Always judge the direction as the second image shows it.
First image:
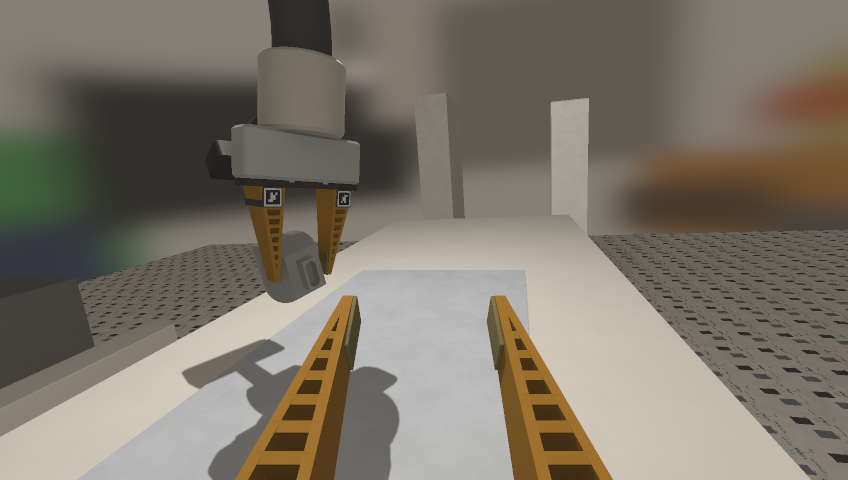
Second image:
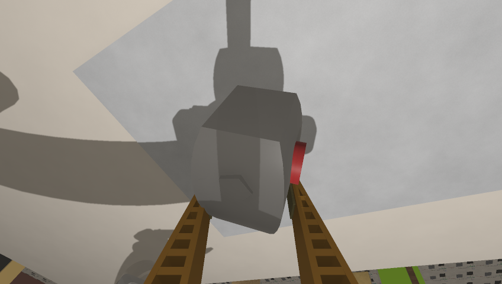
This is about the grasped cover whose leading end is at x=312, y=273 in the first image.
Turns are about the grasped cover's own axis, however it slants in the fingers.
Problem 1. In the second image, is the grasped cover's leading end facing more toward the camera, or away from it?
away
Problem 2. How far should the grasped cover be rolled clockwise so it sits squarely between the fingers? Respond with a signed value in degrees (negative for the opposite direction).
-18
